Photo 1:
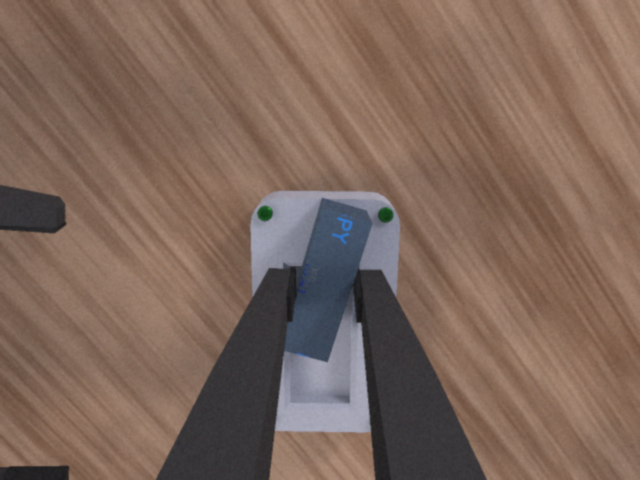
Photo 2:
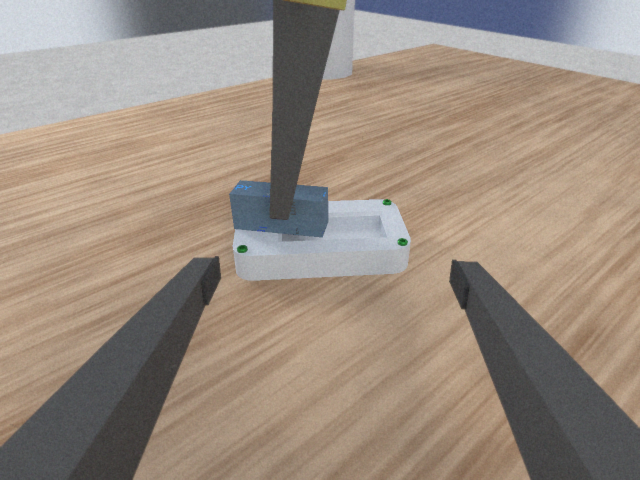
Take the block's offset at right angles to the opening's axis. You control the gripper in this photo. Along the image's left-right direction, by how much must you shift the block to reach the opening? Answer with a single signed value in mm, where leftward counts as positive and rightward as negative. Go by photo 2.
-29.4 mm
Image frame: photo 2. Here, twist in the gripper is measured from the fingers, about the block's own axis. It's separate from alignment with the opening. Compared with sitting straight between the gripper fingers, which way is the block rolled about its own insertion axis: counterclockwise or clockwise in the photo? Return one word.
clockwise
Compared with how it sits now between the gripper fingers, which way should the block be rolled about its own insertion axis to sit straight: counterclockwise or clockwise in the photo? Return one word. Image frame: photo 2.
counterclockwise
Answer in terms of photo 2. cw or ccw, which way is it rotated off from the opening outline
cw
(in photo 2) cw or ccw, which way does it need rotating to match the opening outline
ccw
